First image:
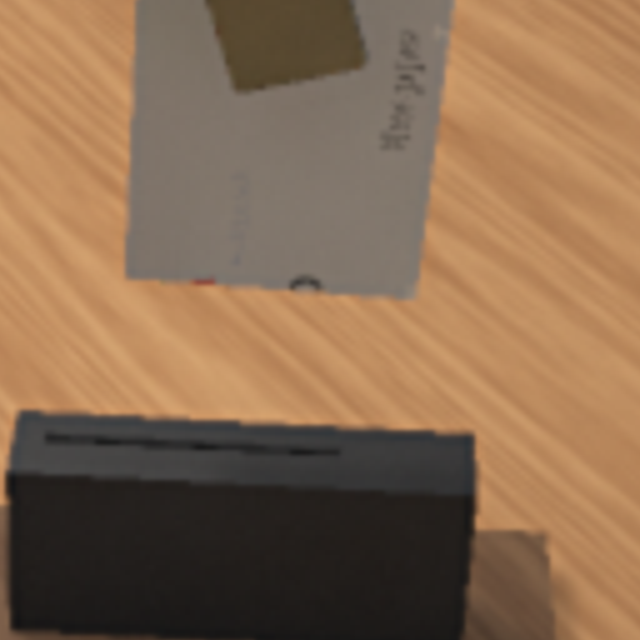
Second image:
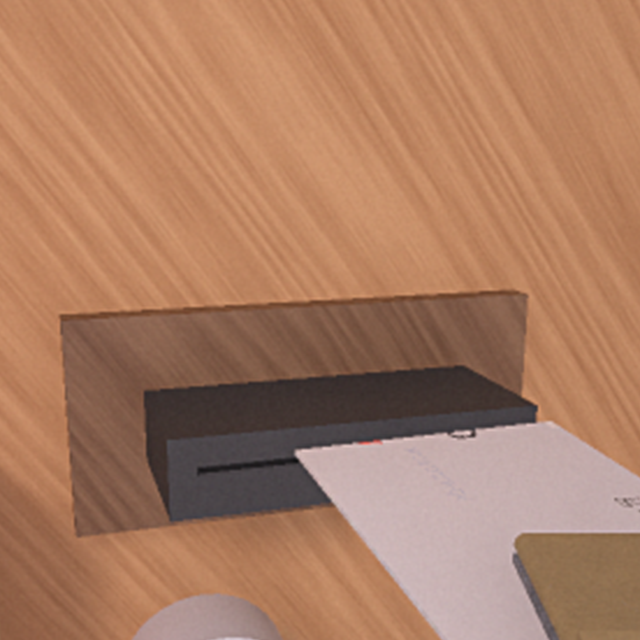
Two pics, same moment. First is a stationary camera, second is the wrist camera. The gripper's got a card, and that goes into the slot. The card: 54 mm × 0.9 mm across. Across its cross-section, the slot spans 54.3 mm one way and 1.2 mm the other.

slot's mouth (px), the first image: (193, 444)
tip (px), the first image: (270, 288)
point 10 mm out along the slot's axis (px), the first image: (195, 402)
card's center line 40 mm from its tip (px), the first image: (285, 111)
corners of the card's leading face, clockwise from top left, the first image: (132, 276), (408, 297), (408, 300), (131, 279)
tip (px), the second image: (428, 436)
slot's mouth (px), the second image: (322, 459)
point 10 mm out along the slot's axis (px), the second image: (336, 475)
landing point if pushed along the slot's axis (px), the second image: (378, 398)
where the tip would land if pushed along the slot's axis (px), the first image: (264, 405)

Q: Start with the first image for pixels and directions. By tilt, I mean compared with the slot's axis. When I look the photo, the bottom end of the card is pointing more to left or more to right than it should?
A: left

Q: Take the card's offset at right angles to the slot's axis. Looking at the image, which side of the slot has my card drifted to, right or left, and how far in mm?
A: Right, 13 mm

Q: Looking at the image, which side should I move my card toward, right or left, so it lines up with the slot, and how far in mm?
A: Left, 13 mm

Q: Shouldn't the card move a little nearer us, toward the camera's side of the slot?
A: Yes

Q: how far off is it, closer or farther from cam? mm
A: farther, 12 mm

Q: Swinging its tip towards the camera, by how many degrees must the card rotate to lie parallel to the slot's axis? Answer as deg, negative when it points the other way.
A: 4

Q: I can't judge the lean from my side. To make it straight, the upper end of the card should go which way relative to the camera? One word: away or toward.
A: away
